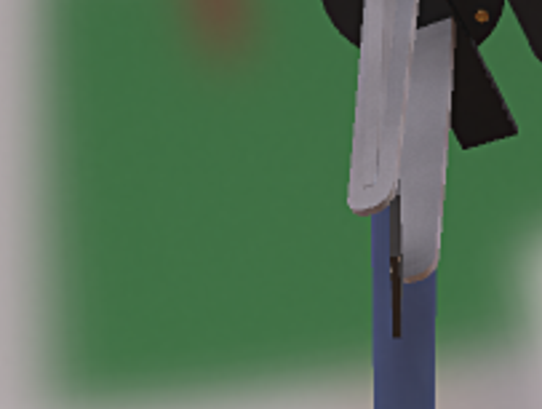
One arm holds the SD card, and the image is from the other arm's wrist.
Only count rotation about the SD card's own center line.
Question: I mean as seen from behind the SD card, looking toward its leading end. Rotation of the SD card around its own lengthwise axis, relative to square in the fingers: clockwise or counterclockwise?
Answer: Counterclockwise

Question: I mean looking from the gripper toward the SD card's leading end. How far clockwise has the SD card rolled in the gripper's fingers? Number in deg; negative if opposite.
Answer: -24
